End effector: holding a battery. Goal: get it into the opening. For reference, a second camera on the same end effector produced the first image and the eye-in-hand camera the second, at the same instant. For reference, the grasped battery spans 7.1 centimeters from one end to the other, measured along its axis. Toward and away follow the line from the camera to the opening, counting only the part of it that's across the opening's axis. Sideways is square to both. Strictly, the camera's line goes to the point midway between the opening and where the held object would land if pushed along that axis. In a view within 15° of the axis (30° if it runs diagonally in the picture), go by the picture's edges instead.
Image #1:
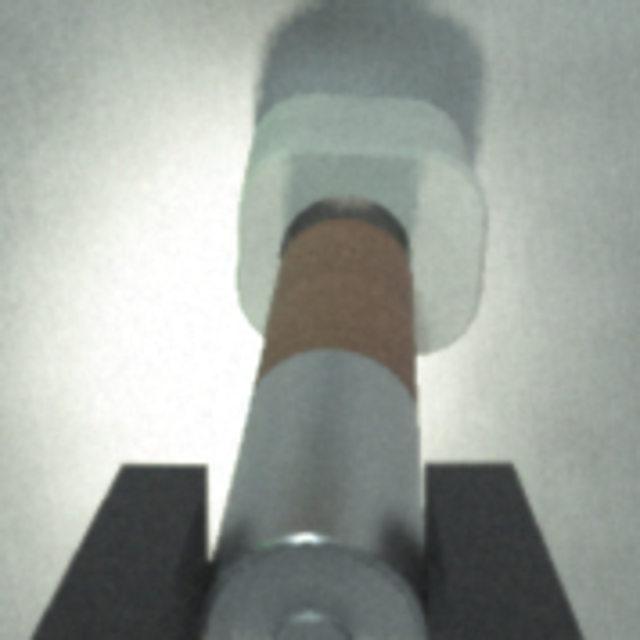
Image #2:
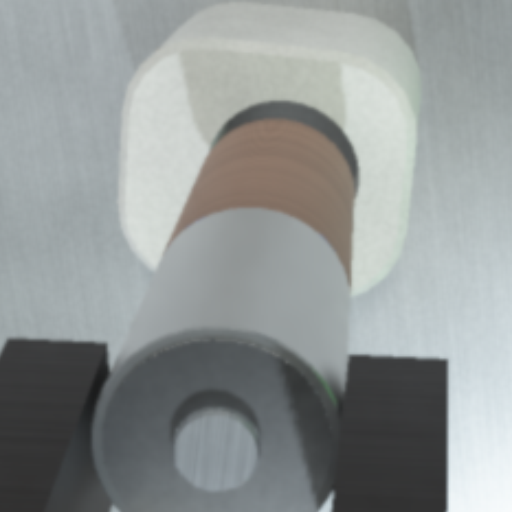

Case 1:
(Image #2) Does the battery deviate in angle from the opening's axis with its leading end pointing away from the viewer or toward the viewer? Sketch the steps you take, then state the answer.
If it were straight, the battery would be seen about 20° from end-on
It's seen about 18° from end-on
Its tail end leans 20 - 18 = 2° toward the viewer, so its leading end points away from the viewer
=> Away

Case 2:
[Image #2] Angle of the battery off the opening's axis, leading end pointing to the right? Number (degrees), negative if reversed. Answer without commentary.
-3
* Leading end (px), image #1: x=345, y=280
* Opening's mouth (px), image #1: x=345, y=257
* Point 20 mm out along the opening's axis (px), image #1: x=347, y=316
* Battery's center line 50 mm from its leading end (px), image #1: x=325, y=493
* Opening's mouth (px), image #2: x=282, y=174
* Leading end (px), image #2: x=275, y=194
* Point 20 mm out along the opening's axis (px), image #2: x=262, y=222
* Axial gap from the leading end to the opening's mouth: 8.5 mm
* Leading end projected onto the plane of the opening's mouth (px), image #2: x=283, y=175
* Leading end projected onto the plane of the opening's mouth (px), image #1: x=344, y=257
